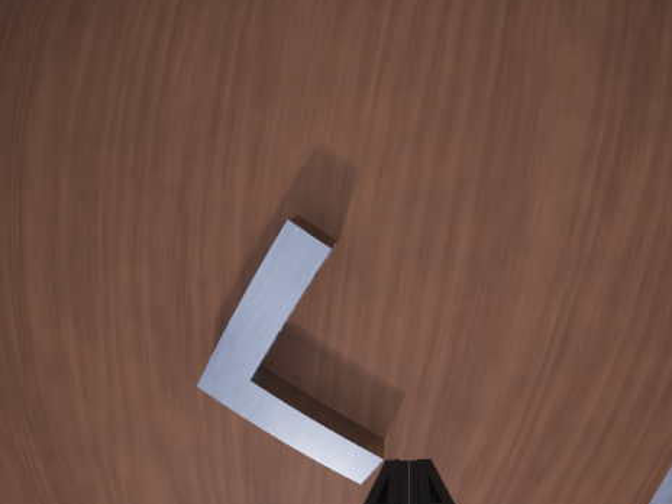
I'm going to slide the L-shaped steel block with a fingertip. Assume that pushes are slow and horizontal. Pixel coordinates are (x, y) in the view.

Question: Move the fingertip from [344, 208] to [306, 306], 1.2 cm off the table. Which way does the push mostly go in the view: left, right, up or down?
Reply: down

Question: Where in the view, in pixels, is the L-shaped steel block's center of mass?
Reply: [283, 369]

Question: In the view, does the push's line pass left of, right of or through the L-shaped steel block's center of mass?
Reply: Through it

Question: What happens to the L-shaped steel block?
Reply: It slides along with almost no turn.
